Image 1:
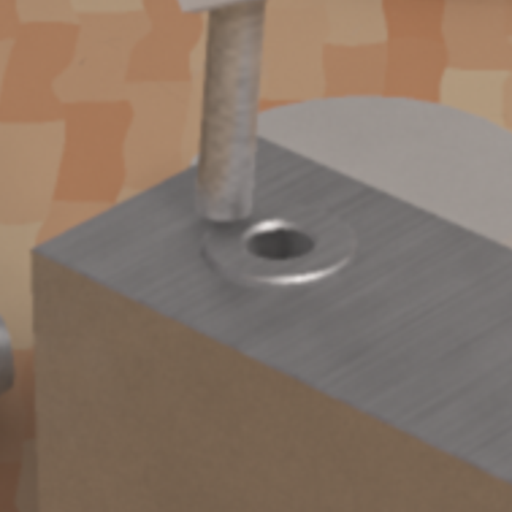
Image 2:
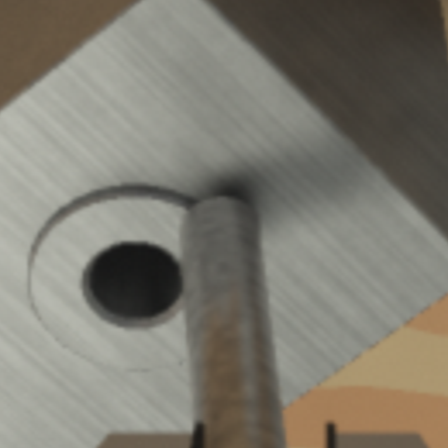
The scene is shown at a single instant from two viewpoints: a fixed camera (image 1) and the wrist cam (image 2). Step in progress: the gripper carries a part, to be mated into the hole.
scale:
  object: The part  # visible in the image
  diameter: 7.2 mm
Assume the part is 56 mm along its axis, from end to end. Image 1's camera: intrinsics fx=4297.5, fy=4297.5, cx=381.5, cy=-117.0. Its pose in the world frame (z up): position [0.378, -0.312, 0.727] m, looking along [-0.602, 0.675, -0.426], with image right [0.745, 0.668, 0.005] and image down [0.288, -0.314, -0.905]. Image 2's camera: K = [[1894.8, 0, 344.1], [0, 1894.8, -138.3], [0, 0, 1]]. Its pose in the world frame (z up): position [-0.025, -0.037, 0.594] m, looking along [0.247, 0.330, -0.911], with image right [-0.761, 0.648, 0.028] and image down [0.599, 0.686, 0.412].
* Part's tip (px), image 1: [222, 209]
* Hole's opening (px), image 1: [279, 240]
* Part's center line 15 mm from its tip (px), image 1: [230, 101]
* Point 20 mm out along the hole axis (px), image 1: [278, 100]
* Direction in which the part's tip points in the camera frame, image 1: [-0.08, 0.94, 0.33]
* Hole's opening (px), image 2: [135, 285]
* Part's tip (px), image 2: [219, 229]
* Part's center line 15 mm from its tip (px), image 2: [231, 349]
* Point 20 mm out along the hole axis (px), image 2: [117, 438]
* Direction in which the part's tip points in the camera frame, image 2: [-0.12, -0.49, 0.87]
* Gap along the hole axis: 0.6 mm
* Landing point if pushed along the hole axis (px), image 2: [219, 225]
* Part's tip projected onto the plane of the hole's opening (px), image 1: [222, 213]
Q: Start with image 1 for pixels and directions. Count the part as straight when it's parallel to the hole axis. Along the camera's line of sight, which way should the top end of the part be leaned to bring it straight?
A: Toward the camera
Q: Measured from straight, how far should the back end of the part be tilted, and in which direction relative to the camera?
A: 6°, toward the camera
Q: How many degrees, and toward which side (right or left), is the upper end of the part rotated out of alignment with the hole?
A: 4° to the right
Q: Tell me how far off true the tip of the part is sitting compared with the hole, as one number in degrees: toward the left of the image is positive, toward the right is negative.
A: 4°
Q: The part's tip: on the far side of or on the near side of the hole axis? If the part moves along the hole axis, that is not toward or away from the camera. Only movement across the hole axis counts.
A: Far side
